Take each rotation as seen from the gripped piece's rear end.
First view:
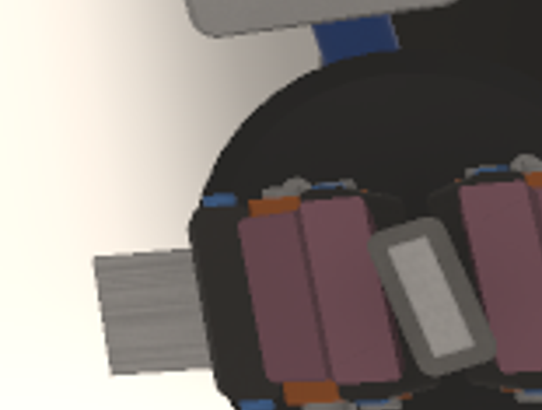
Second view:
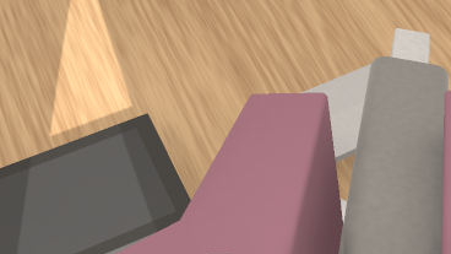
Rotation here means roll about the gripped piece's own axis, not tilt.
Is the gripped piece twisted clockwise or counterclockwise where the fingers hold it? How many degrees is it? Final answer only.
12° clockwise
